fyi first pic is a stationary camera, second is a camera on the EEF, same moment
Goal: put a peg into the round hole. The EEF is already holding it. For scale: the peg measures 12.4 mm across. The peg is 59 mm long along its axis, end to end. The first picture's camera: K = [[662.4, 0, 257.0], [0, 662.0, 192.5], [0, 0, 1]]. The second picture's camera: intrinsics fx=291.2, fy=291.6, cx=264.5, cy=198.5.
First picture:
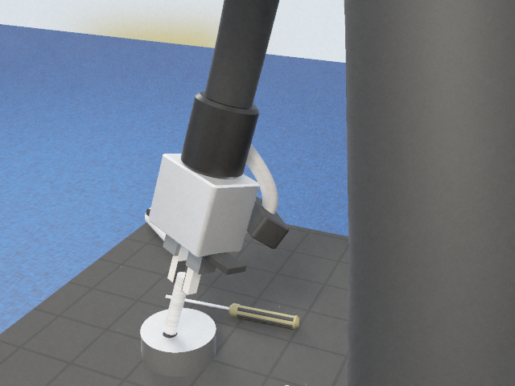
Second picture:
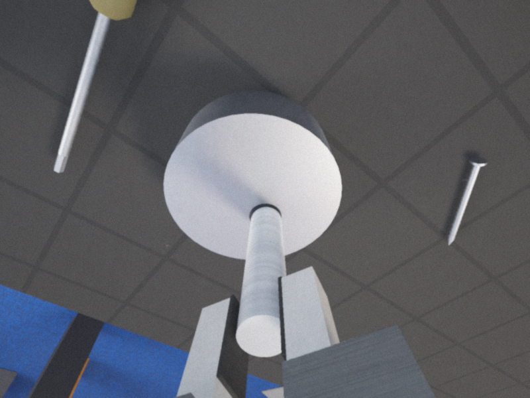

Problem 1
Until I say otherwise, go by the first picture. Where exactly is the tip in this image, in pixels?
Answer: (170, 331)
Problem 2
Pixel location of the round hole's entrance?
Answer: (170, 333)
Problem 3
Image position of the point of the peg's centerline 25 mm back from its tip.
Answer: (175, 307)
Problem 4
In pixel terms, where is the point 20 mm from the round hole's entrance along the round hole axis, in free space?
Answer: (169, 315)
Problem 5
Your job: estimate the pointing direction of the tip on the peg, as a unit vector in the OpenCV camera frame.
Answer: [-0.26, 0.92, 0.31]
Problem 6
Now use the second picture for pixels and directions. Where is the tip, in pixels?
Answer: (266, 221)
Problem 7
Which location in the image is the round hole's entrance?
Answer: (265, 216)
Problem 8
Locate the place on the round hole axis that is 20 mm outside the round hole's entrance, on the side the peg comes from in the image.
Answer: (265, 251)
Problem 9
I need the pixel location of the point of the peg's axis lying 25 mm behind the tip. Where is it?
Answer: (265, 254)
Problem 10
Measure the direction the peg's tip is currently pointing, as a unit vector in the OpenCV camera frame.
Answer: [0.01, -0.37, 0.93]
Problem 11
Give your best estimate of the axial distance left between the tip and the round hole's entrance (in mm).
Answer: 3
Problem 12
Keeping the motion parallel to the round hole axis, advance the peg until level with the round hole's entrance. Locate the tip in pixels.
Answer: (266, 216)
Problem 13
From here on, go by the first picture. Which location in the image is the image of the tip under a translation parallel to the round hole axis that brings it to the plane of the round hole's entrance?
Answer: (170, 333)
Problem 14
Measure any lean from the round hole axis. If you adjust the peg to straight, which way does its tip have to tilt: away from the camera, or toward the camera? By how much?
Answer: Away from the camera, 3 degrees
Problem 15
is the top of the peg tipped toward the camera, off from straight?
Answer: no
